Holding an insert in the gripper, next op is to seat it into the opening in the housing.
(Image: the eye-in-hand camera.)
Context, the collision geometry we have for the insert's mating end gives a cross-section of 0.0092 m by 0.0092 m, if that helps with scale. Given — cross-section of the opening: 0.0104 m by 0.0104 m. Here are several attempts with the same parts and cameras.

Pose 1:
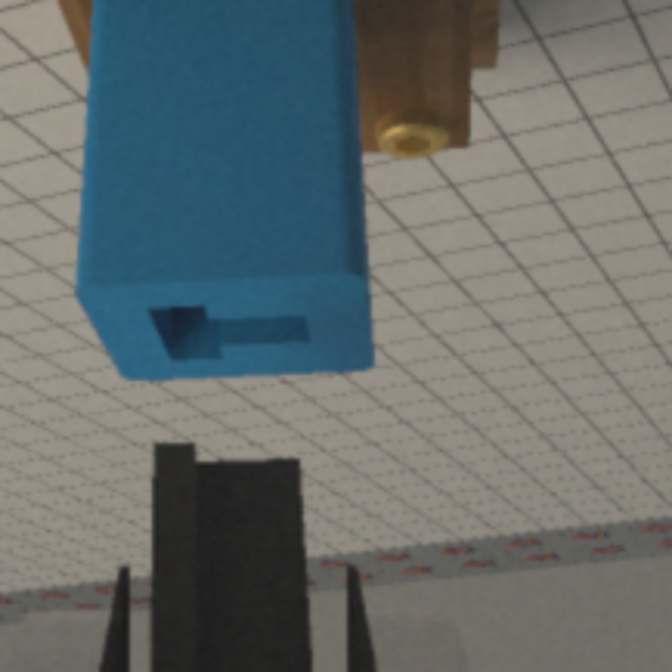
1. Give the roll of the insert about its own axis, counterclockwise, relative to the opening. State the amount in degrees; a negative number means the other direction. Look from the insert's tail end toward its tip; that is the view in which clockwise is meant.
-6.7
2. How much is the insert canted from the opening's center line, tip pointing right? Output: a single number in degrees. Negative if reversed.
-1.3
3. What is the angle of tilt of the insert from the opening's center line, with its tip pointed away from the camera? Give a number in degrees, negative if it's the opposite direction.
9.5
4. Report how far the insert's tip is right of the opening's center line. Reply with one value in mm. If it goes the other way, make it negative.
-0.4
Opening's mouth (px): x=233, y=332

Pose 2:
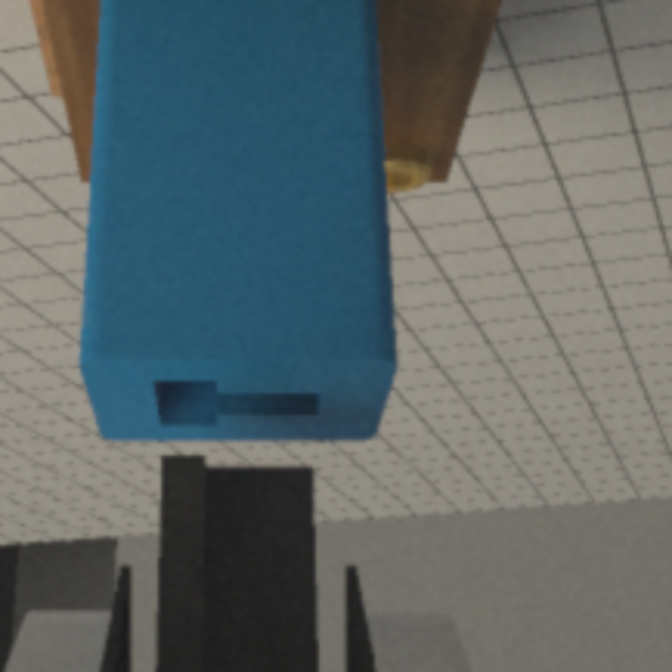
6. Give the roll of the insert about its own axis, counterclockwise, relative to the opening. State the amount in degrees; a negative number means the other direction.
0.0
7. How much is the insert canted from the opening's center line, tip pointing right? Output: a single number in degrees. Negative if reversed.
0.0
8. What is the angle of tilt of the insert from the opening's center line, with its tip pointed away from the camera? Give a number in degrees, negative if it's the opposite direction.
0.0
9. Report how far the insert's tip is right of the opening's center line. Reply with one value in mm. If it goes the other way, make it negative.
0.0
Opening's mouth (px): x=238, y=403

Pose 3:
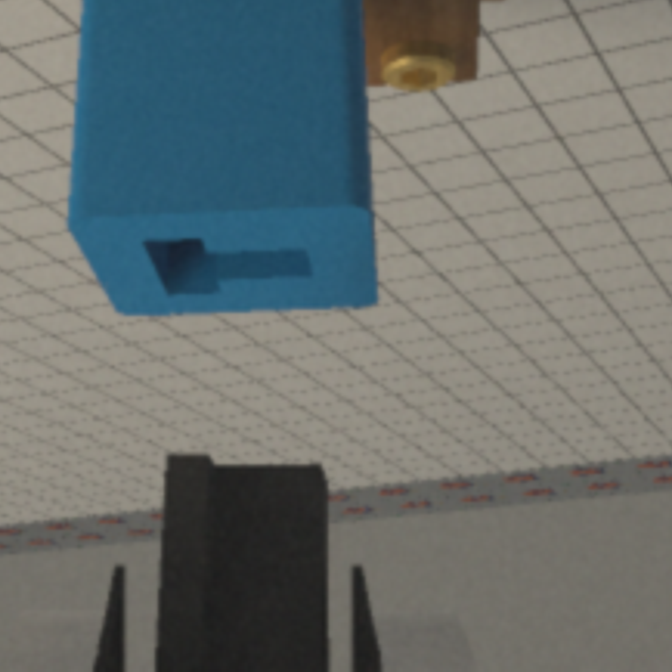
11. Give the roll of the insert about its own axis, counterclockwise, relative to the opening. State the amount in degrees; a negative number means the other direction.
1.6
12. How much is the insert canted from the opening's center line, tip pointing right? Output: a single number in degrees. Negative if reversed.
1.5
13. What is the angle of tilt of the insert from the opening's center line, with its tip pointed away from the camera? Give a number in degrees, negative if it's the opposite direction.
1.4
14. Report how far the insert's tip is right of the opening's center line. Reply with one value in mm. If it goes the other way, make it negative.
1.2
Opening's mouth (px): x=232, y=266

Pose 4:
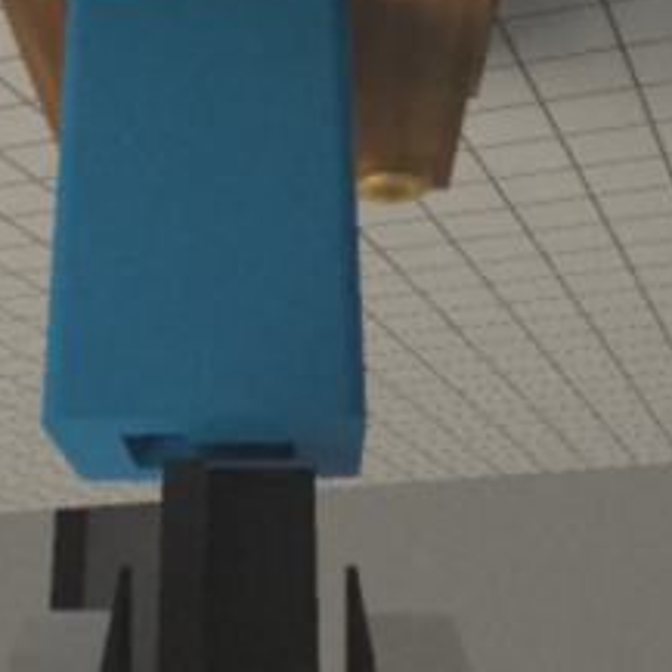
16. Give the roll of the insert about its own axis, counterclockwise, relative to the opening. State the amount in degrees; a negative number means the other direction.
-2.6
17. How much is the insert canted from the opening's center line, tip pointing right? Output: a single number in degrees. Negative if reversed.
0.3
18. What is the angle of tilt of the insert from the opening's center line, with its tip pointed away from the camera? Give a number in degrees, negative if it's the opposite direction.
0.2
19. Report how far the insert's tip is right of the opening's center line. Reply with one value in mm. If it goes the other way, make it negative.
1.7
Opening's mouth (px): x=211, y=451

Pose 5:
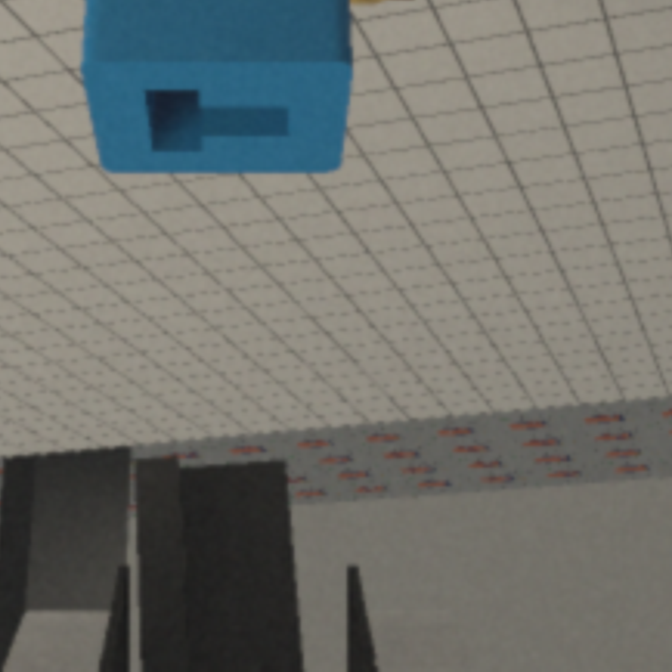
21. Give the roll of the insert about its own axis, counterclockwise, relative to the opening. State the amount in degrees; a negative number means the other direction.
-0.4
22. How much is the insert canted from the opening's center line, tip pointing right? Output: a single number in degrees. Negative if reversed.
-4.0
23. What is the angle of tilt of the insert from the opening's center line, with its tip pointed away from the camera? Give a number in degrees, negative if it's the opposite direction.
1.7
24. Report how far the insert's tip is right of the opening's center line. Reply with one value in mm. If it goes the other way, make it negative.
-0.3
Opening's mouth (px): x=219, y=121

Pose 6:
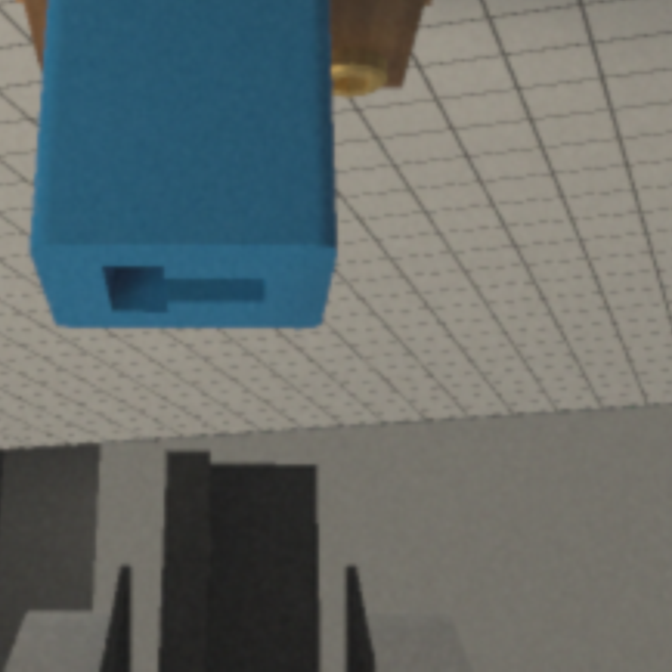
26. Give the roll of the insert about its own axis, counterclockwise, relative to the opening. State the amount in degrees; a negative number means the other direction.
0.7
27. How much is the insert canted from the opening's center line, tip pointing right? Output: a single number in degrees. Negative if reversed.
0.7
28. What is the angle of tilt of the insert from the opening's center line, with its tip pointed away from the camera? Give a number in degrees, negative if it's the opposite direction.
5.7
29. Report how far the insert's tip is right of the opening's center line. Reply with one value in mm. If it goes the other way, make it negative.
3.7
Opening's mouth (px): x=186, y=290

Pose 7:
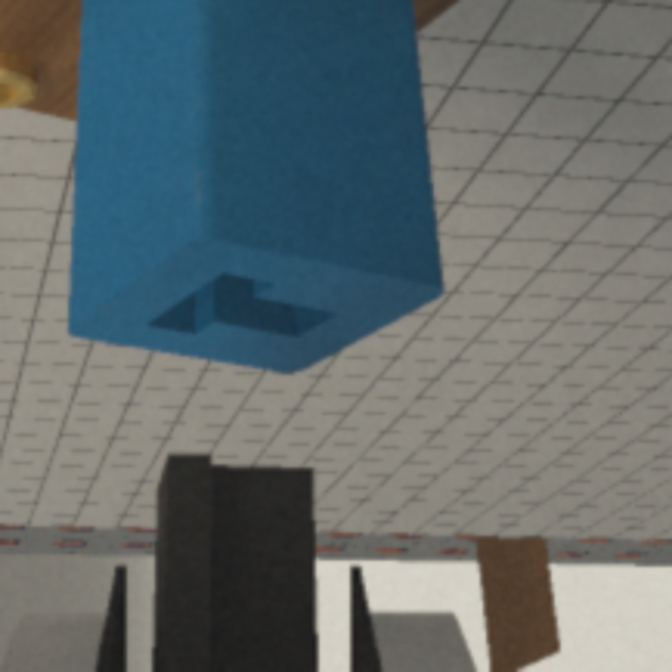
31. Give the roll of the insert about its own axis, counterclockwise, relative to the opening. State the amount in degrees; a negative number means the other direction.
24.0
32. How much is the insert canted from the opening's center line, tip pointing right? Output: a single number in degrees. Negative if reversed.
1.3
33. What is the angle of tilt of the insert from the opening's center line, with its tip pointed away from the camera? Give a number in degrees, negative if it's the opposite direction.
-1.7
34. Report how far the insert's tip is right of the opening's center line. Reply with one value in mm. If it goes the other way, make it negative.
-1.3
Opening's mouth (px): x=251, y=313

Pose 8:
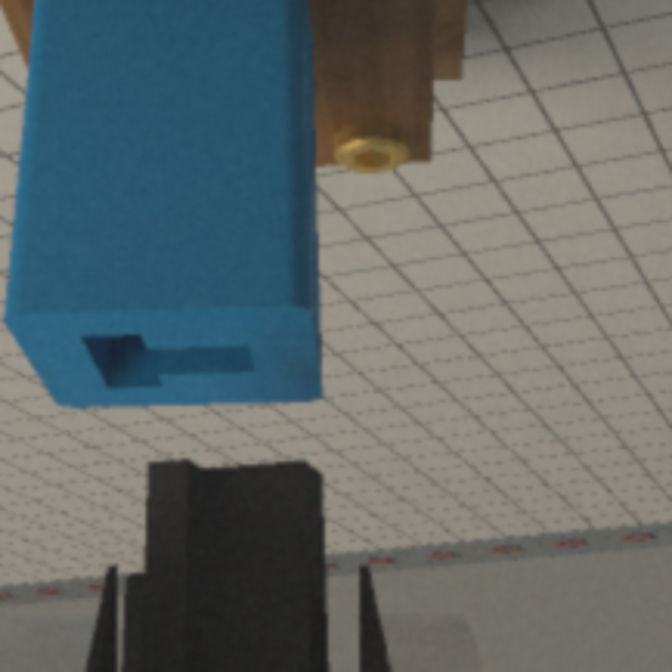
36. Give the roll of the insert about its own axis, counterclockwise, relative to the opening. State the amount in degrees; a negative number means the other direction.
13.8
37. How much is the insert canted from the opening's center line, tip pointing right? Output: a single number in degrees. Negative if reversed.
-0.3
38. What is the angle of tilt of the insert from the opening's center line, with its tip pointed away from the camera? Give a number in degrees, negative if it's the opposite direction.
-1.6
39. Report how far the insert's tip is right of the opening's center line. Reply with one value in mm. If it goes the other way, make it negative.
4.6
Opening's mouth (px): x=173, y=361
